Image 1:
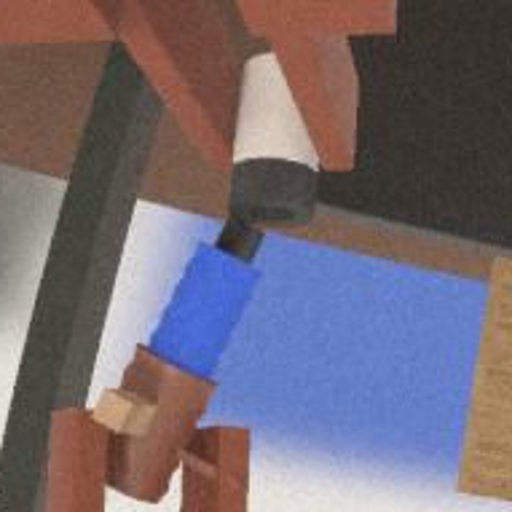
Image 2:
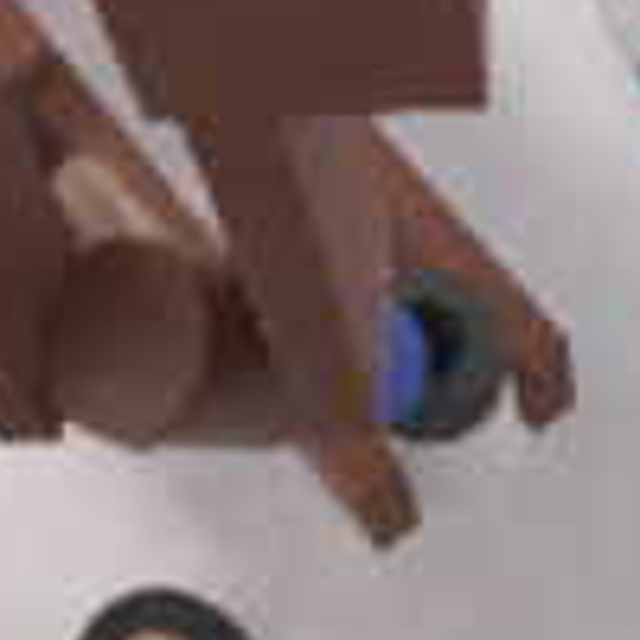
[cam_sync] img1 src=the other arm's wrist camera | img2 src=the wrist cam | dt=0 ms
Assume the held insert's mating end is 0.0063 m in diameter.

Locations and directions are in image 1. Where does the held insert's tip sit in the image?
[247, 224]
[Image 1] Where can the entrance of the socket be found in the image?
[271, 214]
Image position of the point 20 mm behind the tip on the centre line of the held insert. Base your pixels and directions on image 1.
[188, 342]
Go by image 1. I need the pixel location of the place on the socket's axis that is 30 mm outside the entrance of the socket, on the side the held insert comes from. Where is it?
[259, 414]
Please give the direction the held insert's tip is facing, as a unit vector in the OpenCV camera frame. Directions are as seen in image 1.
[0.42, -0.87, 0.26]
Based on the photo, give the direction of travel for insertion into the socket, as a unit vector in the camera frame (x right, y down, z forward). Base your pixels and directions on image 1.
[0.00, -0.93, 0.37]
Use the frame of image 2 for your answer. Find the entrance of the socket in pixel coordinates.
[422, 341]
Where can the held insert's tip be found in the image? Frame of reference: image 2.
[389, 368]
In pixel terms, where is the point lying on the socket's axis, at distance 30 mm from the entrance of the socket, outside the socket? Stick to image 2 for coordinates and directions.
[377, 171]
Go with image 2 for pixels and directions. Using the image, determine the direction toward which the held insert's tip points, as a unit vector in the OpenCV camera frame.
[0.29, 0.03, 0.96]
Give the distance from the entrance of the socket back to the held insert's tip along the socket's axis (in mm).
1.4
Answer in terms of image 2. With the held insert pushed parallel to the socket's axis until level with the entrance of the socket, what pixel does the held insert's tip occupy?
[391, 374]
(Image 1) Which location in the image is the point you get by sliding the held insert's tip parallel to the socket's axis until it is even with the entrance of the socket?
[248, 215]
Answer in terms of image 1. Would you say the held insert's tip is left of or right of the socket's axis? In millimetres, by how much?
3.4 mm left
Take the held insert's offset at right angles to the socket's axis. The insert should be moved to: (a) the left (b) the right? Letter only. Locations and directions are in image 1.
b
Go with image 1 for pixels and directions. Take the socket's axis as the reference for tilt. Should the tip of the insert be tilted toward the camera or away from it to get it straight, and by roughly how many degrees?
Away from the camera, 11°
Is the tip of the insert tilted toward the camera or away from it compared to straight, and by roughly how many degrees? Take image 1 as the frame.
Toward the camera, 11°
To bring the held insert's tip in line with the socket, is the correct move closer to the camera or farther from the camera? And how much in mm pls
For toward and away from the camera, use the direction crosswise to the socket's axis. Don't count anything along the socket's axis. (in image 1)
1.6 mm closer
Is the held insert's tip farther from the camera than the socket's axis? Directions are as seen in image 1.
yes
